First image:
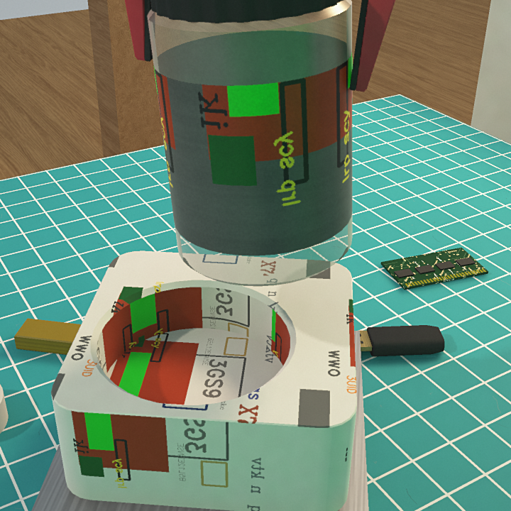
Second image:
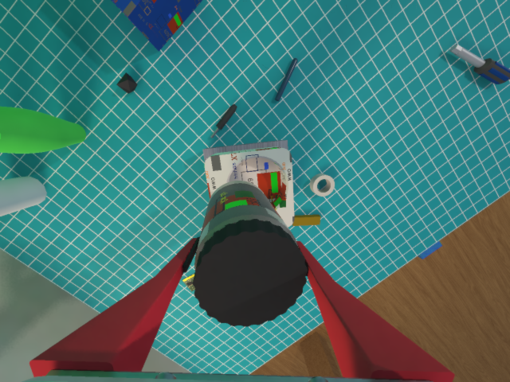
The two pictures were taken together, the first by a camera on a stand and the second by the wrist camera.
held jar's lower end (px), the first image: (264, 243)
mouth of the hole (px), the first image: (194, 335)
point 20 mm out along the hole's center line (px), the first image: (192, 289)
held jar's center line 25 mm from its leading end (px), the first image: (260, 177)
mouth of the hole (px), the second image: (257, 187)
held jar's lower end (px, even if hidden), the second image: (238, 209)
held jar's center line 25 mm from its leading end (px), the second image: (240, 220)
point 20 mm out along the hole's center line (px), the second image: (259, 192)
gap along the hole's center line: 33.7 mm
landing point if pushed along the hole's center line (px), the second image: (238, 198)
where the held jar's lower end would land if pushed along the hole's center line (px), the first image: (263, 321)
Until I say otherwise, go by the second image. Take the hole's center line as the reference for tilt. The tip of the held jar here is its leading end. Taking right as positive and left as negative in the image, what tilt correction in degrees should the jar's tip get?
4°
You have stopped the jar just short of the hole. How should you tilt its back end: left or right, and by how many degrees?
Left, 4°
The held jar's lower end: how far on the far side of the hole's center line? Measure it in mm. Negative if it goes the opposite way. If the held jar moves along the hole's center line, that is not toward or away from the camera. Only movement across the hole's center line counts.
9.3
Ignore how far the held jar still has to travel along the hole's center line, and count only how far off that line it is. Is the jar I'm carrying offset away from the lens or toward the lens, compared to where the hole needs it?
It's offset away from the lens.
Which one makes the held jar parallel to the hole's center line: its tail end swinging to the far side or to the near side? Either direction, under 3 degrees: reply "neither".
neither
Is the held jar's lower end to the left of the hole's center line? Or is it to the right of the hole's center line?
left
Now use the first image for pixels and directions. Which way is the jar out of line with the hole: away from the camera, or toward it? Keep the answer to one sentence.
It is out of line away from the camera.
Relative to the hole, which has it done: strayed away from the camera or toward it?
away
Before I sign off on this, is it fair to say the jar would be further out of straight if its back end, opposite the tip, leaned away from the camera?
Yes
